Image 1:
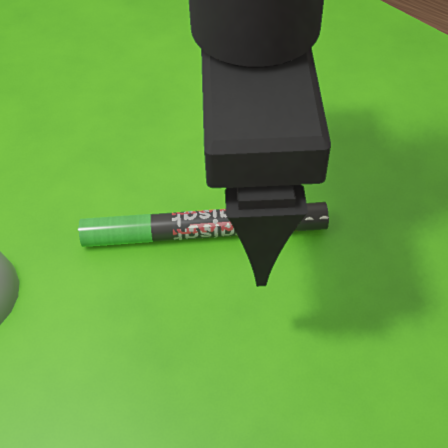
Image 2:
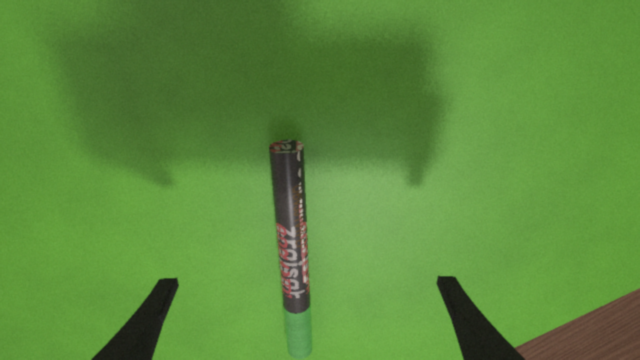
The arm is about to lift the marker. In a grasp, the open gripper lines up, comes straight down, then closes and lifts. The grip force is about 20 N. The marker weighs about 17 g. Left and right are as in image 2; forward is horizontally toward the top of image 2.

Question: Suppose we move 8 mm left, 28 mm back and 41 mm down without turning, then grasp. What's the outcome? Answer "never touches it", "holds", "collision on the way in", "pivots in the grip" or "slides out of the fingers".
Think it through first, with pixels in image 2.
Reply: Open fingertips: (195, 265) and (393, 264)
Their height above the table: 8 mm
Way in: clear.
The fingers overlap it by 8 mm from their tips.
Width at the pads: 15 mm
Once gripped, the pads press on it head-on.
Weight: about 17 g
Center of mass: (294, 264), 1 mm horizontally from the middle of where it's gripped
The pads can hold that.
Answer: holds

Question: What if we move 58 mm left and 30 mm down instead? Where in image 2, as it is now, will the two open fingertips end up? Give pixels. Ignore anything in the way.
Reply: (76, 239) and (302, 238)

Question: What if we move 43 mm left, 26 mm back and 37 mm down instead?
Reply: (127, 269) and (331, 267)

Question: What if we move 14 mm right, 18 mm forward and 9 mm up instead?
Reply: (200, 260) and (487, 258)

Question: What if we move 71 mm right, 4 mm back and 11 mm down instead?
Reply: (345, 267) and (581, 265)
